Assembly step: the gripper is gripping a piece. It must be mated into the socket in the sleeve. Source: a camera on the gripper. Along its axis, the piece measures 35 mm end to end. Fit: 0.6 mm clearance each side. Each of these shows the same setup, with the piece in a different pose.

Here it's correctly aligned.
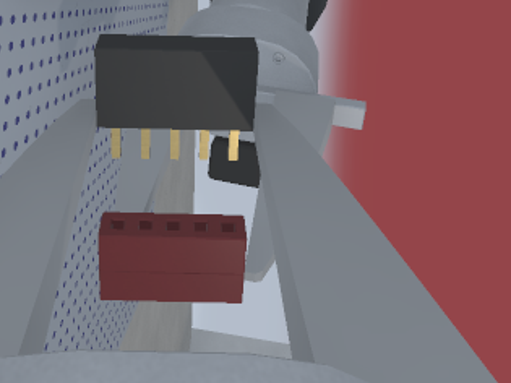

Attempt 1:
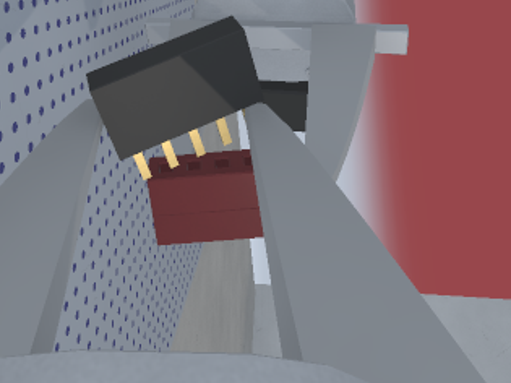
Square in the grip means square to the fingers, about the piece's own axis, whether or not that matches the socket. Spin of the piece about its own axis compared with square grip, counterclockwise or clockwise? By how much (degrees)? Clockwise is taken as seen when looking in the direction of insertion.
counterclockwise, 16 degrees
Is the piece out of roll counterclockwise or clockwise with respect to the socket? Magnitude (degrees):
counterclockwise, 15 degrees
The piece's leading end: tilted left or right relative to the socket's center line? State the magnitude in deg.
right, 10 degrees
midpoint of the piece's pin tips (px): [200, 152]

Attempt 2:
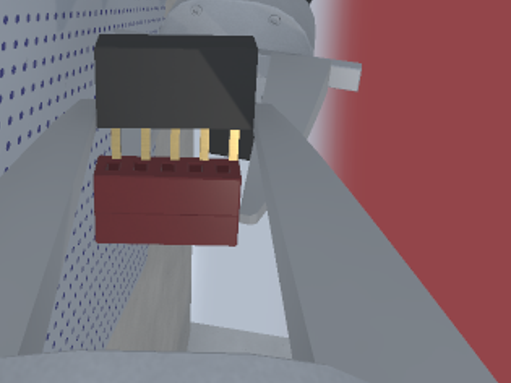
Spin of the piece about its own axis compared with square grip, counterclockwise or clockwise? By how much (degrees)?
counterclockwise, 1 degree
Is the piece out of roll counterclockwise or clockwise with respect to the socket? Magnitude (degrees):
counterclockwise, 1 degree
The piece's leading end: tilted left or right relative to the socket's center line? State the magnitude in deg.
0 degrees
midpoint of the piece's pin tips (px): [174, 157]

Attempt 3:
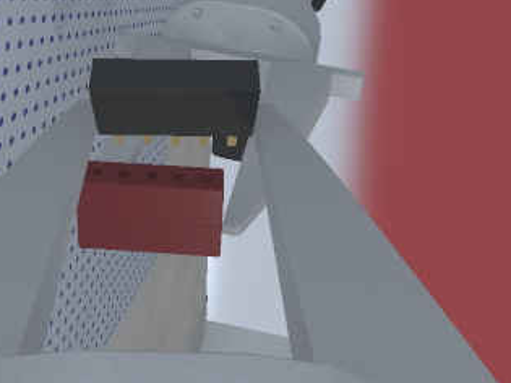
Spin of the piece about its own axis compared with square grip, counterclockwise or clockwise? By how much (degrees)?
0 degrees
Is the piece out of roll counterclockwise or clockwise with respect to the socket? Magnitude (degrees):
counterclockwise, 3 degrees
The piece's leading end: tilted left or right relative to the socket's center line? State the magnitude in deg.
right, 2 degrees
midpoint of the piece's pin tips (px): [175, 141]

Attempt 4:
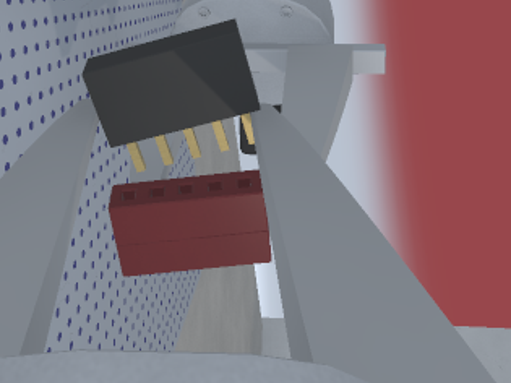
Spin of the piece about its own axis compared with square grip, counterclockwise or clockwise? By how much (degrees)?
0 degrees
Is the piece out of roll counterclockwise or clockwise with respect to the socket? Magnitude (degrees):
0 degrees
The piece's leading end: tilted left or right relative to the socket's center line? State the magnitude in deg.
right, 9 degrees
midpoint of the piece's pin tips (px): [196, 155]

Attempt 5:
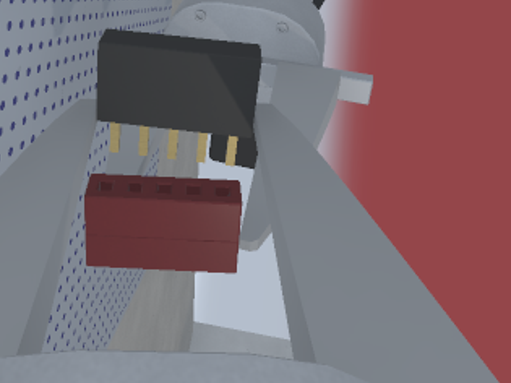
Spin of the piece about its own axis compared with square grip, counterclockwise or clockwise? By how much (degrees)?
clockwise, 5 degrees
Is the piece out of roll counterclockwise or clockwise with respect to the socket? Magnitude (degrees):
clockwise, 3 degrees
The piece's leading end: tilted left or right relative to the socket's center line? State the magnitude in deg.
left, 2 degrees
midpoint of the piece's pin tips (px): [171, 156]
